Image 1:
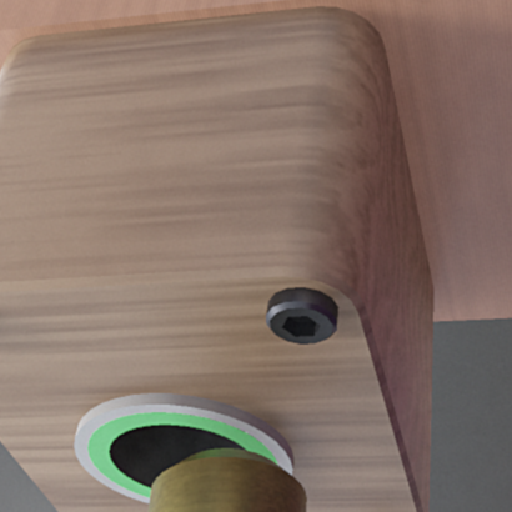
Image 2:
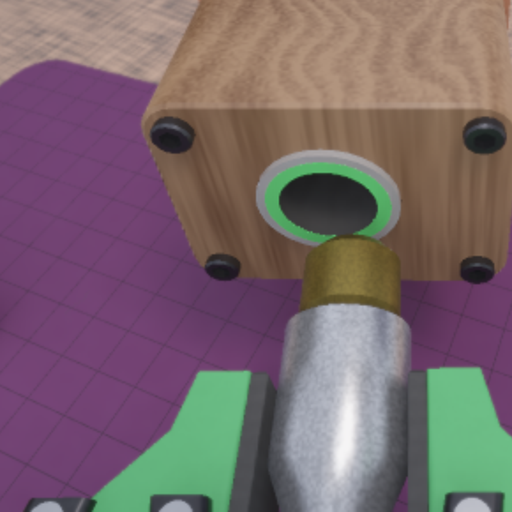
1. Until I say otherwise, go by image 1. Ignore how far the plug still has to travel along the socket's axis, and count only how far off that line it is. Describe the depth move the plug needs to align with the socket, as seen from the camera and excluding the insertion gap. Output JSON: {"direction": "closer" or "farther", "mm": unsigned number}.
{"direction": "farther", "mm": 6.3}
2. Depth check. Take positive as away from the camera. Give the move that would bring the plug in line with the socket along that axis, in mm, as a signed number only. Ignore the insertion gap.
+6.3
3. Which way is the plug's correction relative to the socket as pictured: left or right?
Left
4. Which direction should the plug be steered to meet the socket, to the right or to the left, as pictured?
It should be steered to the left.
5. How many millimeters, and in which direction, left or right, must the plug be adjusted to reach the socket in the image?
5.2 mm, left
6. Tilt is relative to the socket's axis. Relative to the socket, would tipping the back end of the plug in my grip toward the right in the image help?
No
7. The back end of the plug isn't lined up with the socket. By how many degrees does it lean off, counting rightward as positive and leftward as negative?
+4°
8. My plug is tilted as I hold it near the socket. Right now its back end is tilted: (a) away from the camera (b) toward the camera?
b
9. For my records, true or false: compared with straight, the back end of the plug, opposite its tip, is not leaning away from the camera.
True
